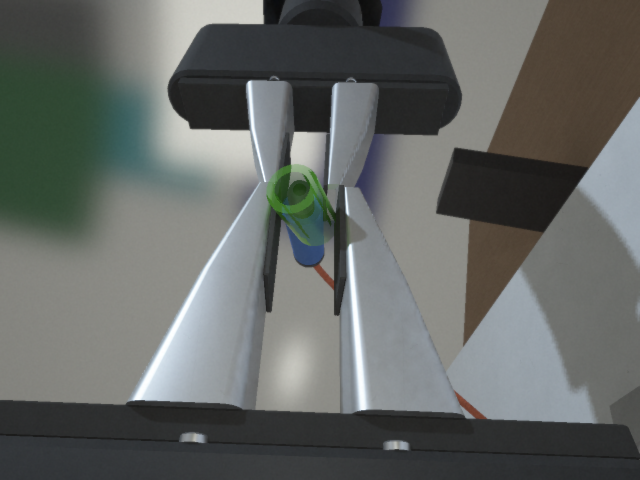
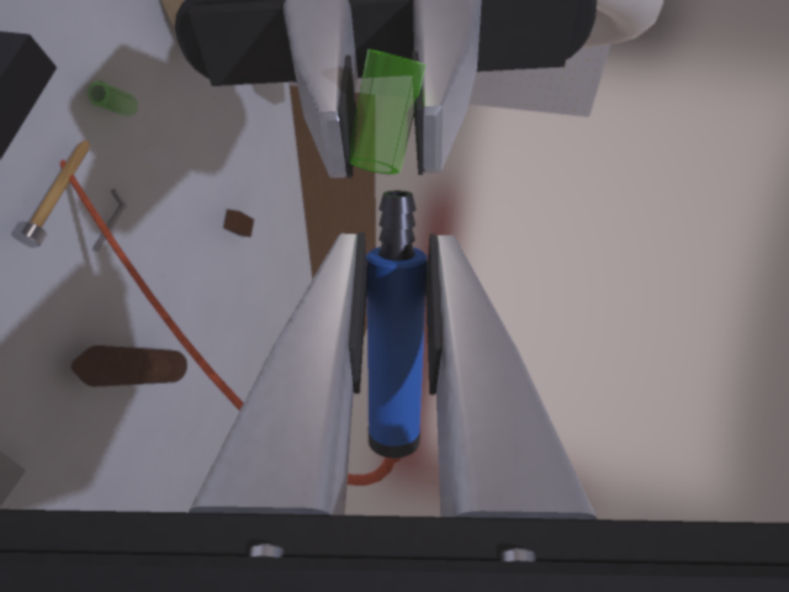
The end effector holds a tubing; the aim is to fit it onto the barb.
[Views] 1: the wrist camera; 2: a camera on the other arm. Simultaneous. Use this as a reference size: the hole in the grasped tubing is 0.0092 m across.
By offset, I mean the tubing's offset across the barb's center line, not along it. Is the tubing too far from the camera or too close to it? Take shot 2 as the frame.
Too far from the camera, by 13 mm.

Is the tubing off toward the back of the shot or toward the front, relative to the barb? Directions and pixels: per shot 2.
Toward the back

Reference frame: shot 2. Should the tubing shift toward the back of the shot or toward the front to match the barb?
Toward the front

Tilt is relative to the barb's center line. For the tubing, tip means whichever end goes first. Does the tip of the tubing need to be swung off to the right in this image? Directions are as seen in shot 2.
Yes.

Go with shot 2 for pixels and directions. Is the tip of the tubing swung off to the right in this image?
No.

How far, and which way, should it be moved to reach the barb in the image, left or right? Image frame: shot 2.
6 mm right

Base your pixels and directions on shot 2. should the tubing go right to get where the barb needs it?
yes

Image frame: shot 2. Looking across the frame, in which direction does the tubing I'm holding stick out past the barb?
To the left.

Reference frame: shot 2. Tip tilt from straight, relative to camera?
1.5° away from the camera.

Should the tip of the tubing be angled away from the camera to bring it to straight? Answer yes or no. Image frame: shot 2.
no

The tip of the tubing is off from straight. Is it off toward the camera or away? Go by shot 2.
away
